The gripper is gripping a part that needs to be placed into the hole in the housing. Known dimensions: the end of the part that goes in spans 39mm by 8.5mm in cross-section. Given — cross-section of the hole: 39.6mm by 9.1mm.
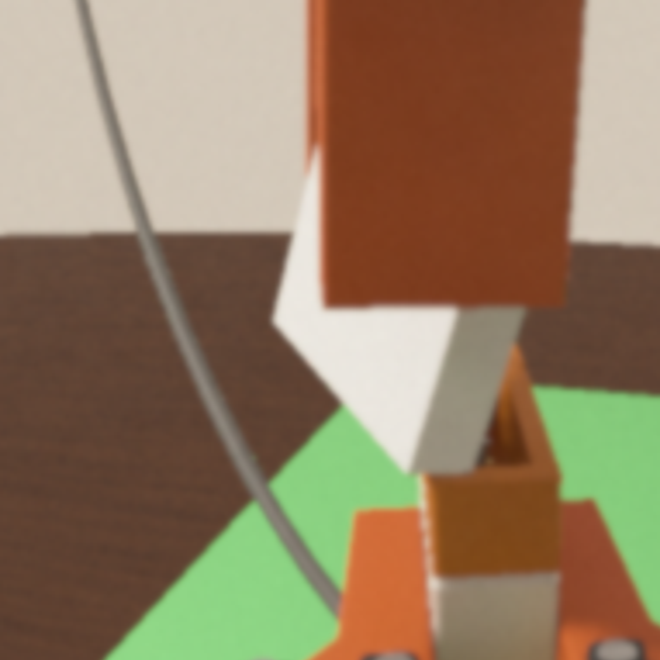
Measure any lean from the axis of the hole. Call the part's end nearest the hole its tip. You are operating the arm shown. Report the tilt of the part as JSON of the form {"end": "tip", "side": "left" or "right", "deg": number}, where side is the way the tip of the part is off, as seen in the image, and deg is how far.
{"end": "tip", "side": "left", "deg": 17}

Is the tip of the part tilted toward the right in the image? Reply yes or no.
no

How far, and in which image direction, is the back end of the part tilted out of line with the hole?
17° to the right

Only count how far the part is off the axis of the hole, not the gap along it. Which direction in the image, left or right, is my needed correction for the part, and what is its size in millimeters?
Right, 14.6 mm

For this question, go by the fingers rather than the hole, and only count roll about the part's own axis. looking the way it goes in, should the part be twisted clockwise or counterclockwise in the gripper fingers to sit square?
clockwise

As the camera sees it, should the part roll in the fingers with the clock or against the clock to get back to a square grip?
with the clock

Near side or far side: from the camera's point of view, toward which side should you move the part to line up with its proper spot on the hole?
Far side

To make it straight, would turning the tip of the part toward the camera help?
Yes

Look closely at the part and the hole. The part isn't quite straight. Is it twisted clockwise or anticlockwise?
anticlockwise

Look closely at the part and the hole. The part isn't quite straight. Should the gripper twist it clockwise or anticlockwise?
clockwise

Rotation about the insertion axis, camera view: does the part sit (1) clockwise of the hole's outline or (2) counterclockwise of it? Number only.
2
